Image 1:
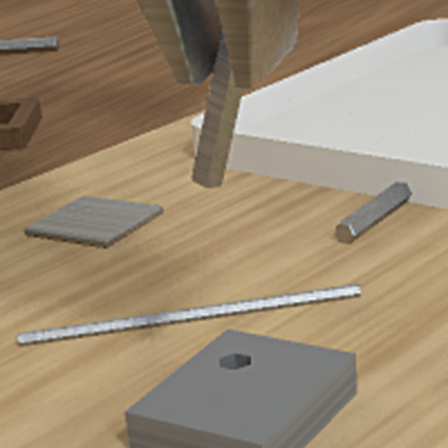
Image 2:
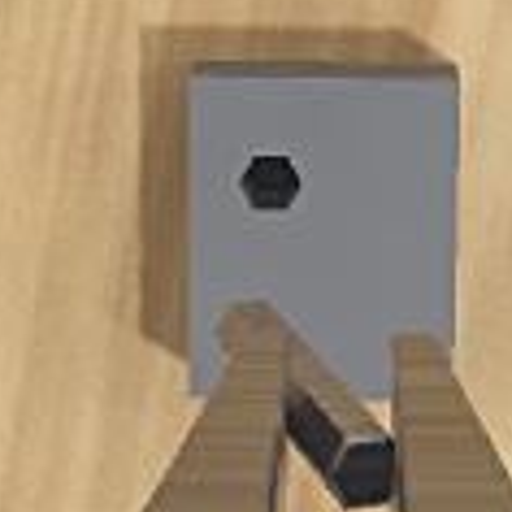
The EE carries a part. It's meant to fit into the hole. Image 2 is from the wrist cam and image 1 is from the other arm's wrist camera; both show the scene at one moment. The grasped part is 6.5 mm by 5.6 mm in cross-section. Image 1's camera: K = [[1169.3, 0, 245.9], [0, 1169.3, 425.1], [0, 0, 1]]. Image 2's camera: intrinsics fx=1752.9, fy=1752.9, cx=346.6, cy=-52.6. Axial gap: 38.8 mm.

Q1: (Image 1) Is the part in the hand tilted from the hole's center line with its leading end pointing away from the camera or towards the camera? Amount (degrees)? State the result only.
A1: away, 9 deg
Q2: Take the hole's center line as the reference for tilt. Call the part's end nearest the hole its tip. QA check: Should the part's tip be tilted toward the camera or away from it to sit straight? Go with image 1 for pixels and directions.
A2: The tip should be tilted 9° toward the camera.
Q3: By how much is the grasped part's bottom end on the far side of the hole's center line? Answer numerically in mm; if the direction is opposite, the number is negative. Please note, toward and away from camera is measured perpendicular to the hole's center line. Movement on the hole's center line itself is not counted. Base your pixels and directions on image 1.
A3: -2
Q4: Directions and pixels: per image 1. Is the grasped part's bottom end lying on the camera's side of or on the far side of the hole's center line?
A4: camera's side
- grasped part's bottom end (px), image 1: [206, 180]
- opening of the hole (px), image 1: [234, 361]
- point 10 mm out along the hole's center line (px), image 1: [230, 316]
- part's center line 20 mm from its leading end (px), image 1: [228, 78]
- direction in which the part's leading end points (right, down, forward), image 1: [-0.21, 0.76, 0.62]
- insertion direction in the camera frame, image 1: [0.08, 0.86, 0.51]
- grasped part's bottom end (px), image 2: [246, 330]
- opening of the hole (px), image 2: [270, 183]
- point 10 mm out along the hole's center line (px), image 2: [266, 209]
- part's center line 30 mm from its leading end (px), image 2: [353, 456]
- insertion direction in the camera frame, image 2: [0.00, -0.14, 0.99]
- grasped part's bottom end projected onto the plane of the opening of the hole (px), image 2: [266, 207]
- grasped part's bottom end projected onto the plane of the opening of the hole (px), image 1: [225, 367]
